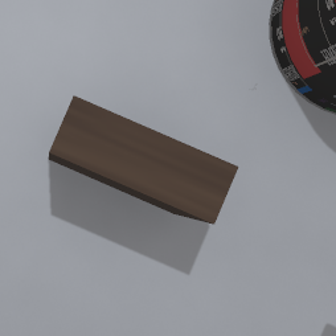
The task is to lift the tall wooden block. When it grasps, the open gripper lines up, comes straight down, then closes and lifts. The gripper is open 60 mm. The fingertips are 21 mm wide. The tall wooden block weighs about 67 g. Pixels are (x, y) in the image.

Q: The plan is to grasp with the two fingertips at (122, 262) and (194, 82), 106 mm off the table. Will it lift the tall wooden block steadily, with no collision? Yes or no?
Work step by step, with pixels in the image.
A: Way in: clear.
Between the pads: nothing. They close 6 mm short of it.
Answer: No
